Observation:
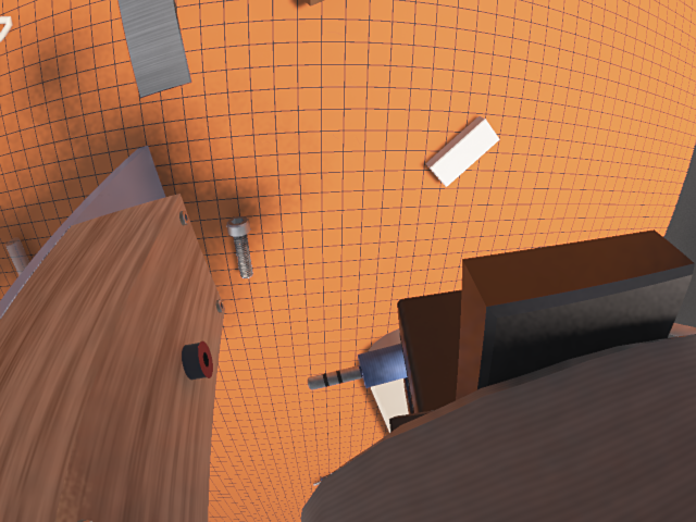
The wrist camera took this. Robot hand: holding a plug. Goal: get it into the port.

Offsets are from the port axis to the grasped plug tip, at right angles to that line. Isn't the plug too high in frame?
No
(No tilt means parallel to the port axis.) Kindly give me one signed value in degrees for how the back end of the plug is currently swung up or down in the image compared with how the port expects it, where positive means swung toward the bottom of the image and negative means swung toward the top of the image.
-2°
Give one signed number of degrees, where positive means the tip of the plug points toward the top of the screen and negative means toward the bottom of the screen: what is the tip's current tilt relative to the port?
-2
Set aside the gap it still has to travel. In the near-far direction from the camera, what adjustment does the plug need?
Move it nearer the camera.
